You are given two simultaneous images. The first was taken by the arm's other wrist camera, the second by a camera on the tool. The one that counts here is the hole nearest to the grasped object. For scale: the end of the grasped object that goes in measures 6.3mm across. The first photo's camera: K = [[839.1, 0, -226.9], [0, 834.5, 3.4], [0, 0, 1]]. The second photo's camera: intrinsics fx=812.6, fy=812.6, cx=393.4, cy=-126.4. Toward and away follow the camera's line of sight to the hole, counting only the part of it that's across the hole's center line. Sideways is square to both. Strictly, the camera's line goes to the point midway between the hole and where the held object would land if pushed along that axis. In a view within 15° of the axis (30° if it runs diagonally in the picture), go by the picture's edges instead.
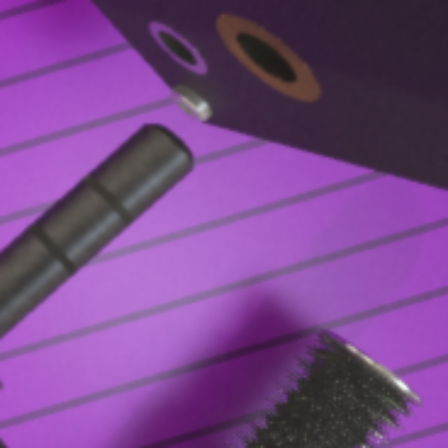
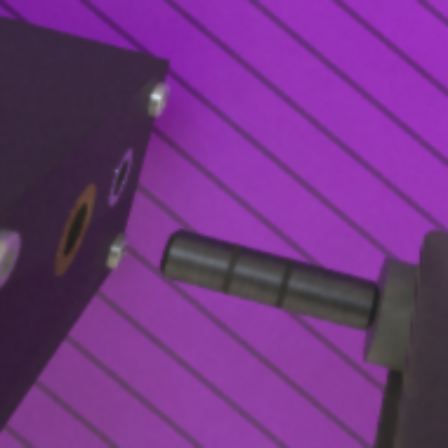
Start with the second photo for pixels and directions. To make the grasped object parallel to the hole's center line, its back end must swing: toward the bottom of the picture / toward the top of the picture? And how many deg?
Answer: Up, 0.3°
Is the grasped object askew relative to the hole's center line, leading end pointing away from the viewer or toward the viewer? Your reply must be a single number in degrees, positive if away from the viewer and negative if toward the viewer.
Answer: -0.2
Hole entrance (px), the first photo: (266, 57)
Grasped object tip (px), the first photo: (175, 140)
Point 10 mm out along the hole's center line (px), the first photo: (193, 121)
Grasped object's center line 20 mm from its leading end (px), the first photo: (30, 268)
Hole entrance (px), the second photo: (75, 228)
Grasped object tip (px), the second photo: (165, 251)
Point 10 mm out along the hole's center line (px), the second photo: (146, 247)
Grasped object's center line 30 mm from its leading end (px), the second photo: (375, 307)
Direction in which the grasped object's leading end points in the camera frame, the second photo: [-0.96, -0.26, -0.01]
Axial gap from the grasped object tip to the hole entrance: 1.27 cm
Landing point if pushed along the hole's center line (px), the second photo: (76, 227)
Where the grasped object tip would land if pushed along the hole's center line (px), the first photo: (267, 58)
